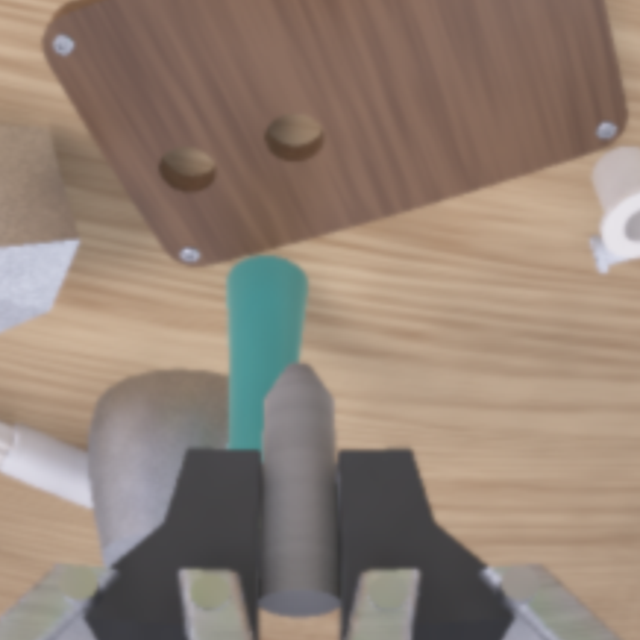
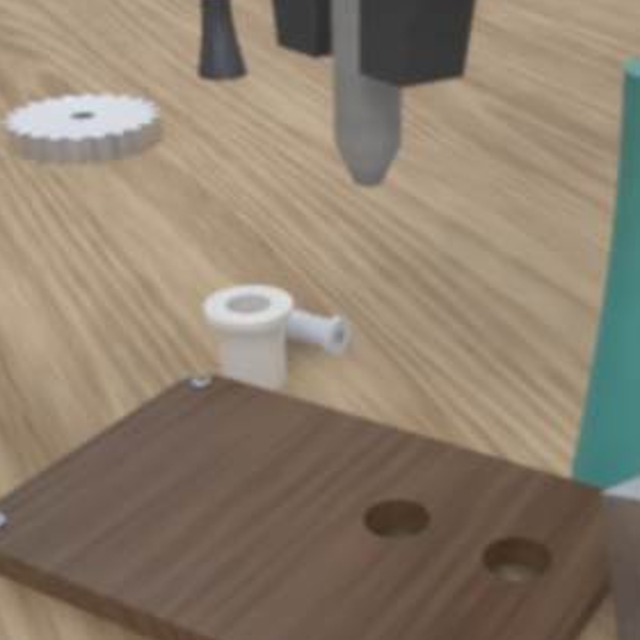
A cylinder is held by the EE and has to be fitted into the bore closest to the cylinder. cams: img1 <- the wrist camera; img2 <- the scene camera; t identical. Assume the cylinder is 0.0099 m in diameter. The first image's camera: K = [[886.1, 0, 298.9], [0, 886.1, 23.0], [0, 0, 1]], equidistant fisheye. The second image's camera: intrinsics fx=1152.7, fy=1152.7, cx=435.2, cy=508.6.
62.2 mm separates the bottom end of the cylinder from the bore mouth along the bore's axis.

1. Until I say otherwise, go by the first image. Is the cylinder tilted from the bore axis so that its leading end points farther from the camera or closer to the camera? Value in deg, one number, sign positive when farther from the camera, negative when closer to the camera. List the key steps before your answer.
Leading end at [299, 370]
30 mm back along its center line: [299, 554]
If it were straight, that would be at [298, 550]
The difference has a component of 3.6 px farther from the camera
At about 3.41 px/mm, that's 3.6 / 3.41 = 1.1 mm
Its rear end leans asin(1.1 / 30) = 2° that way, so its leading end points closer to the camera
Final answer: -2
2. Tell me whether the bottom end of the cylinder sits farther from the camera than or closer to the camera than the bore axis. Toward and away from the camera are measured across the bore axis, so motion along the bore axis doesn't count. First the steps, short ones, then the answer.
The first image: leading end at [299, 370], bore at [294, 138]
The second image: leading end at [368, 182], bore at [396, 518]
Let g be the gap along the axis, d the offset away from the first image's camera, and s the offset to the right in the first image
s ≈ 1.2 mm
In the first image it looks 34.3 mm out along the axis: 0.6 g + 0.8 d = 34.3
In the second image it looks -3.5 mm across the axis (right is positive): 0.79 d - 0.61 s = -3.5
Solving: g = 61.8 mm, d = -3.5 mm
Final answer: closer
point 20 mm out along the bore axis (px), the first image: [293, 202]
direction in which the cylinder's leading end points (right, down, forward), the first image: [0.00, -0.52, 0.86]
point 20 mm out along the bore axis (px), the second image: [395, 423]
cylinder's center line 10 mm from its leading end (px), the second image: [368, 113]
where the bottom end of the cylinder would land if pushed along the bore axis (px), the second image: [377, 522]
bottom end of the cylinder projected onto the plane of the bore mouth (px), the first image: [300, 124]
